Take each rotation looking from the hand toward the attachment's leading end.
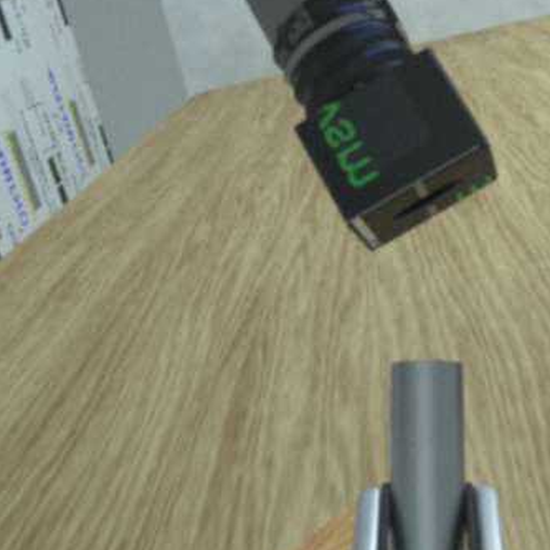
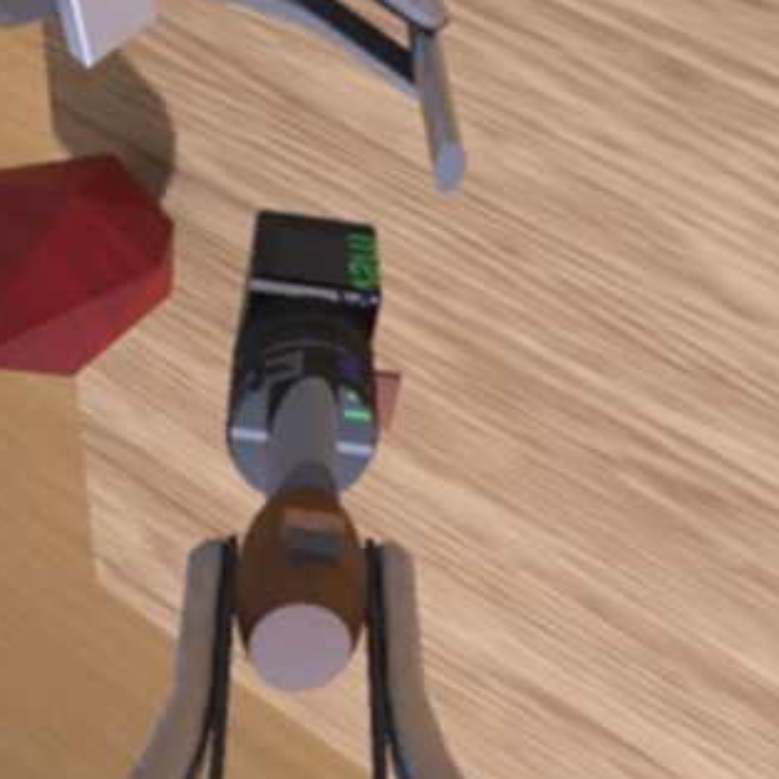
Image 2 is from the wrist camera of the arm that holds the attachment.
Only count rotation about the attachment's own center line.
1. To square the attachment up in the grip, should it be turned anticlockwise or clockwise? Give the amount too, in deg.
Anticlockwise, 8 degrees
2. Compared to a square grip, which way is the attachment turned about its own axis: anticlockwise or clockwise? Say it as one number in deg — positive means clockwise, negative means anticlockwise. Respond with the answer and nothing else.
8
